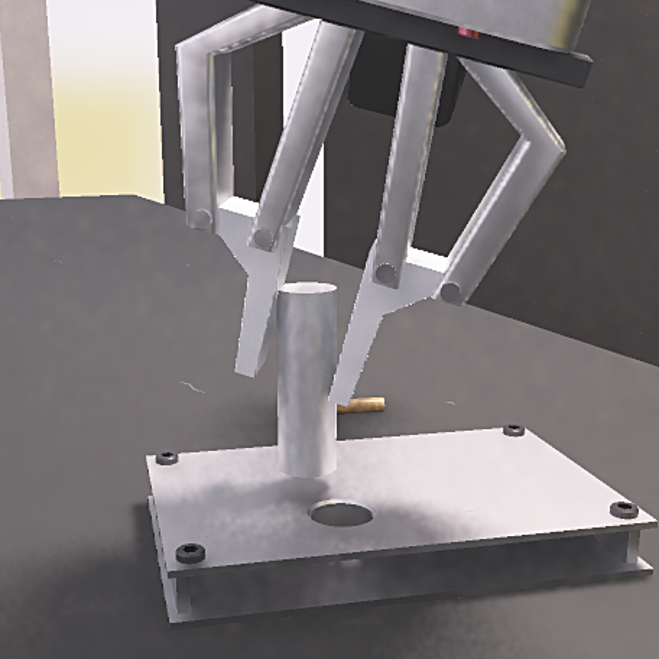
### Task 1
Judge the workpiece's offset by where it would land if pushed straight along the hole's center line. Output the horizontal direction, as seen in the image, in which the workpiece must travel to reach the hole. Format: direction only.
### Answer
right

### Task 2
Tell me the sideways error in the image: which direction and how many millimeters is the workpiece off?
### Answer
Left, 8.5 mm

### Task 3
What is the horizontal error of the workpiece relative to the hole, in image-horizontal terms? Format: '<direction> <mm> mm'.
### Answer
left 8.5 mm

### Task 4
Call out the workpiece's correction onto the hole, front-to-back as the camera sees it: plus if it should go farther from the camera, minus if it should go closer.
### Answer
-16.8 mm

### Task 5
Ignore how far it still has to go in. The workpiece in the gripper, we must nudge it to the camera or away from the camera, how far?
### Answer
To the camera, 16.8 mm.

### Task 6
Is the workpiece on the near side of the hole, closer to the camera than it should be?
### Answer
No
